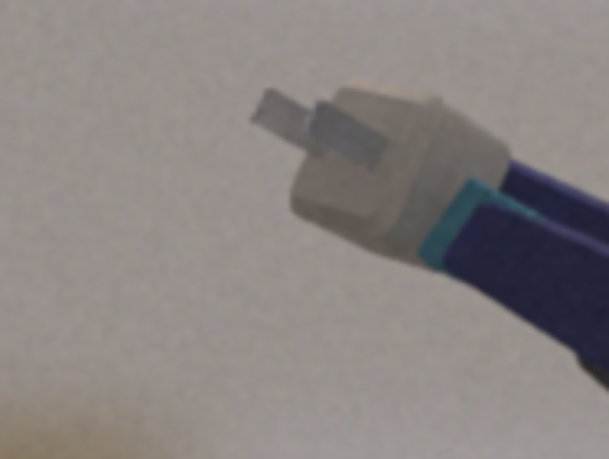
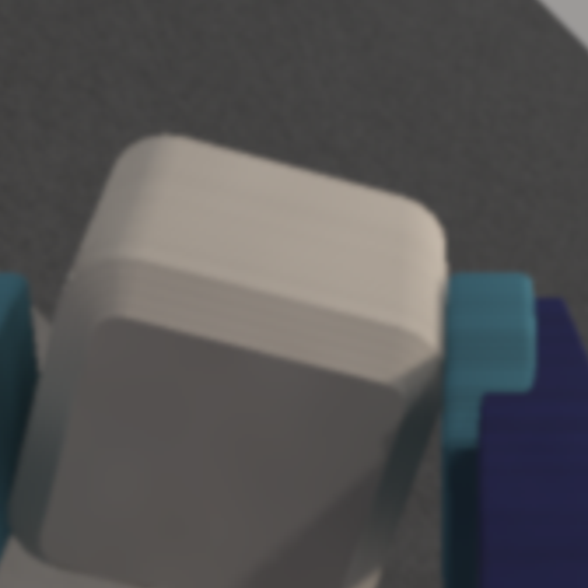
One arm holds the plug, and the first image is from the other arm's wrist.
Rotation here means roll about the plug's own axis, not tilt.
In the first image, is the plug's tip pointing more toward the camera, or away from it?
Toward
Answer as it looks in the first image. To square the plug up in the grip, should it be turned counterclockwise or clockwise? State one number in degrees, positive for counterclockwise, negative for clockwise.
-17.6
